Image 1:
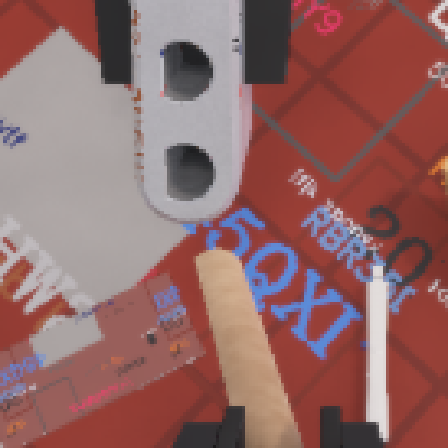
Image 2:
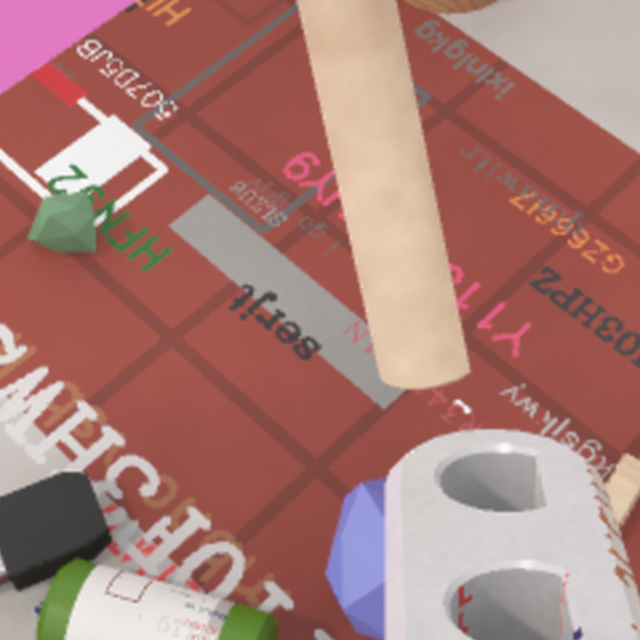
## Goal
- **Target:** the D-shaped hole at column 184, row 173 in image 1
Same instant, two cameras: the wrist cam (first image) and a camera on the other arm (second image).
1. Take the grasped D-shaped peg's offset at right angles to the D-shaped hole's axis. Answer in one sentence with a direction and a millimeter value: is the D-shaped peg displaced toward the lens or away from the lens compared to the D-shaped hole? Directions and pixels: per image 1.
It is displaced 14.5 mm away from the lens.

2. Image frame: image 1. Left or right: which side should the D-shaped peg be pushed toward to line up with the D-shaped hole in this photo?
left

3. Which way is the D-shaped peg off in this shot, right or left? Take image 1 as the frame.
It's off to the right.

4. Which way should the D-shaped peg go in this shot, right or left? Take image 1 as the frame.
It should go left.

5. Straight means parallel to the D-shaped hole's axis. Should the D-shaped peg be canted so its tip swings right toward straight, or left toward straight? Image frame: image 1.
Right

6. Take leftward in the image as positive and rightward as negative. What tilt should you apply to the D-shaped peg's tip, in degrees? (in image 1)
-11°

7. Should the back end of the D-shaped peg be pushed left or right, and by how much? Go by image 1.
Left, 11°

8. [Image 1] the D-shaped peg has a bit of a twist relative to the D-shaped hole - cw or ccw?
ccw

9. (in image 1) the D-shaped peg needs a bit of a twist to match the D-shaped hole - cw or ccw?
cw
